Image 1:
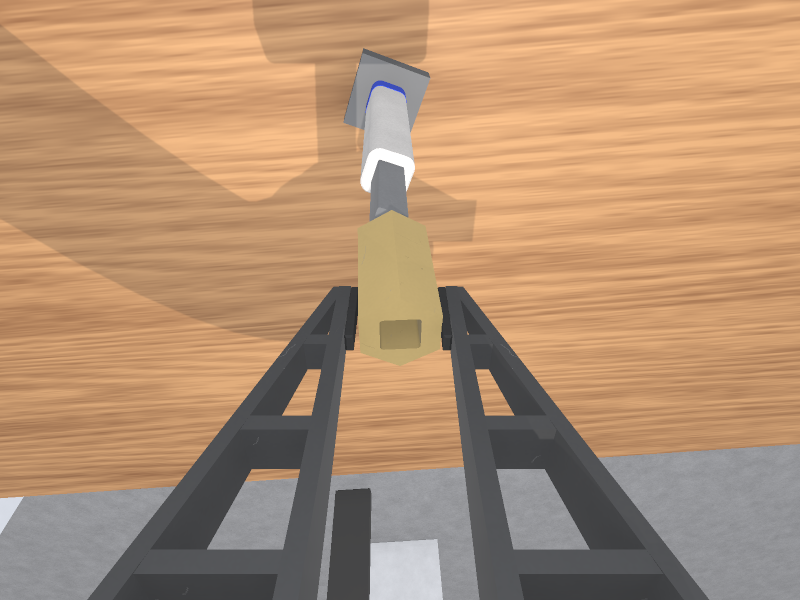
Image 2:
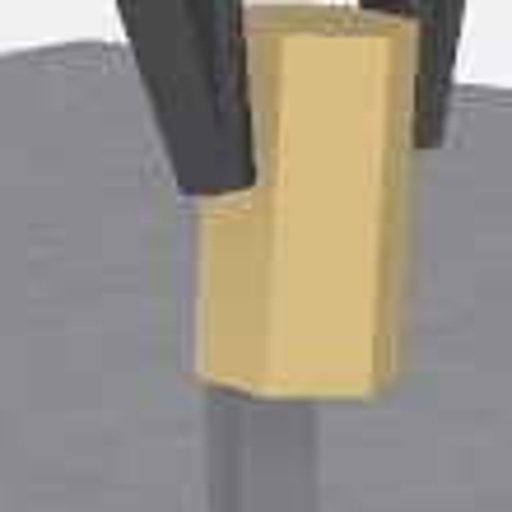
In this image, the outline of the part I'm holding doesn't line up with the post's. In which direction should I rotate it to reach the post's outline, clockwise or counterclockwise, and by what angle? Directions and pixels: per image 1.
Clockwise, 19.3°.
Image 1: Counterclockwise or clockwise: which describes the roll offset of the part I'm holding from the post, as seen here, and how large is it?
Counterclockwise, 19.3°.
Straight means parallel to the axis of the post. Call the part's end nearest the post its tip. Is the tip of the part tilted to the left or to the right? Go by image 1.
The tip is tilted to the left.
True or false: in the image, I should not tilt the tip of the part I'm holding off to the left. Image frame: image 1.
True
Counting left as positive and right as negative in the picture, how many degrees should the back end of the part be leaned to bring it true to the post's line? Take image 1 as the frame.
2.1°
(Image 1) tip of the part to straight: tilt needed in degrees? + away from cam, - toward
+3.9°
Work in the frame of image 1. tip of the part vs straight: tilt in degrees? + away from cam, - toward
-3.9°
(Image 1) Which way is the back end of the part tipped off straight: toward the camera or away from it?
The back end is tipped away from the camera.
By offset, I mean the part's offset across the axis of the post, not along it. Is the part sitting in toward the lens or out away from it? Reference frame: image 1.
out
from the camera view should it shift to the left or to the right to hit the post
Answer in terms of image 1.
to the left
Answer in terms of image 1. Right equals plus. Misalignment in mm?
0.8 mm
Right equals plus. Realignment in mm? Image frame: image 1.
-0.8 mm
